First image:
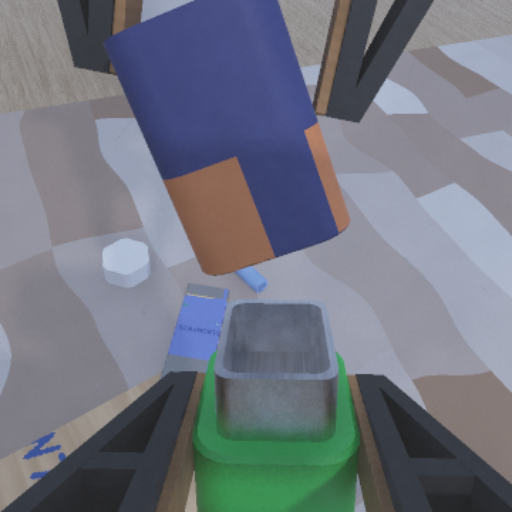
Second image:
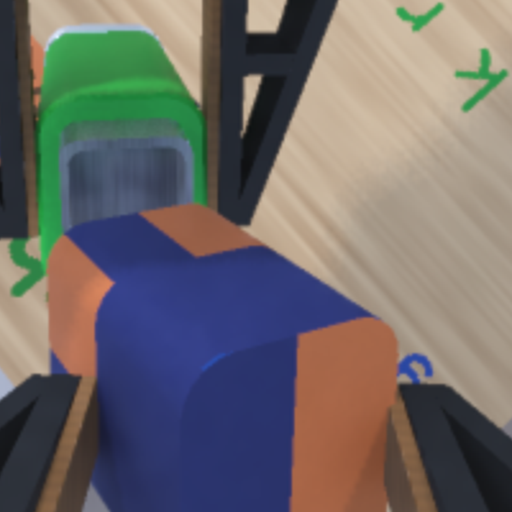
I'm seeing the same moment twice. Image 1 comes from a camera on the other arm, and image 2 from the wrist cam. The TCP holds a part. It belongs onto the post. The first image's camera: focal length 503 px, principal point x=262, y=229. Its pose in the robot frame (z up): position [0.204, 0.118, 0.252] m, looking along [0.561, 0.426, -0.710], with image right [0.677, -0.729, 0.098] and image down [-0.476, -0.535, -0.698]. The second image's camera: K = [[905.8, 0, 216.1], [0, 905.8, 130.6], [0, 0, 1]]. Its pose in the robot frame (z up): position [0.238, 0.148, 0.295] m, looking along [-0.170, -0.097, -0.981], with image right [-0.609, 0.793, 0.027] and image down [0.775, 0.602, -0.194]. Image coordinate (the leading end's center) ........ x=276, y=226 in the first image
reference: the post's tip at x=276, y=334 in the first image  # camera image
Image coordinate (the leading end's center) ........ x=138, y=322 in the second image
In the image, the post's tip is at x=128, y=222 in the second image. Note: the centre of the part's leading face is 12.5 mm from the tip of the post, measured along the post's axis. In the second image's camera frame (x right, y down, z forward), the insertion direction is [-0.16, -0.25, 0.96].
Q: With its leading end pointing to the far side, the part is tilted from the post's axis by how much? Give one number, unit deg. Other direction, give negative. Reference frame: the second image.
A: -4
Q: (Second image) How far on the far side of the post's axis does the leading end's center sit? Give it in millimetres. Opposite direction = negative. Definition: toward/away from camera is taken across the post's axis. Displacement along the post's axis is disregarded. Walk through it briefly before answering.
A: The second image: leading end at x=138, y=322, post at x=128, y=222
The first image: leading end at x=276, y=226, post at x=276, y=334
Let g be the gap along the axis, d the offset away from the second image's camera, and s the offset to the right in the second image
s ≈ -0.7 mm
In the second image it looks 9.6 mm out along the axis: 0.35 g + 0.94 d + 0.01 s = 9.6
In the first image it looks 13.6 mm out along the axis: 0.86 g + 0.51 d - 0.07 s = 13.6
Solving: g = 12.4 mm, d = 5.6 mm
=> 5.6
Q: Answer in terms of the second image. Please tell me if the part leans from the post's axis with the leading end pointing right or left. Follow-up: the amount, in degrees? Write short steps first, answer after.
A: Leading end at x=138, y=322
20 mm back along its center line: x=245, y=430
If it were straight, that would be at x=158, y=443
The difference has a component of 89.1 px right
At about 13.15 px/mm, that's 89.1 / 13.15 = 6.8 mm
Its back end leans asin(6.8 / 20) = 20° that way, so its leading end points left
=> Left, 20°
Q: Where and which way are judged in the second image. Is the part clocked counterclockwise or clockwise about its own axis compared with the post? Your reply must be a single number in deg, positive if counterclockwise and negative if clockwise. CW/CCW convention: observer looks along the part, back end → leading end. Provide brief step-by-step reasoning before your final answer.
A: Across its leading end, its midline runs from x=48, y=344 to x=220, y=303
Matched to the post, that would run from x=48, y=345 to x=220, y=302
So it's rolled about 1° clockwise
=> -1
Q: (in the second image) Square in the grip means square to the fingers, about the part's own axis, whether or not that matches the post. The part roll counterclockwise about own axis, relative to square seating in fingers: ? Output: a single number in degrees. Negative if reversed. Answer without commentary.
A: 0
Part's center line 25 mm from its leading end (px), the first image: x=202, y=31
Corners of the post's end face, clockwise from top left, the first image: x=227, y=299, x=325, y=300, x=341, y=380, x=211, y=378
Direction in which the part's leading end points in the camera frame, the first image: [0.35, 0.89, 0.28]
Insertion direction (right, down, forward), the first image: [0.00, 0.94, 0.33]
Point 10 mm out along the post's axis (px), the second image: x=135, y=258
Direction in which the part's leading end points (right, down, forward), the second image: [-0.49, -0.24, 0.84]
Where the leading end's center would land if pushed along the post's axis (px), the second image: x=130, y=270
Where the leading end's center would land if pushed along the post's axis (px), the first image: x=276, y=312
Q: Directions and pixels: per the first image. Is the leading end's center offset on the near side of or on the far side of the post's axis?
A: Far side
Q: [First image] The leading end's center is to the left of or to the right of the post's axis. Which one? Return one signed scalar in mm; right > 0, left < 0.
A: 0.0
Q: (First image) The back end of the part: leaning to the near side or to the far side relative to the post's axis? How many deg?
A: Far side, 1°
